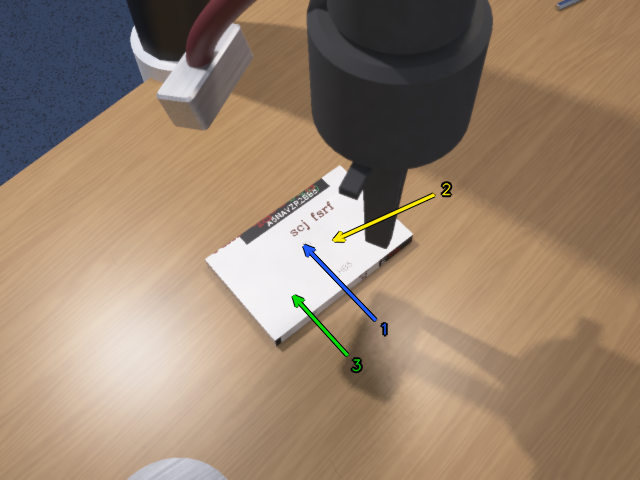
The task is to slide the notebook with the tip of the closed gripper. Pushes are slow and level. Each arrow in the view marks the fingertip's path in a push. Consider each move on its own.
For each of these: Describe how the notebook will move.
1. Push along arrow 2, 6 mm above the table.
It slides along with almost no turn.
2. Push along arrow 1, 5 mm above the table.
It slides along with almost no turn.
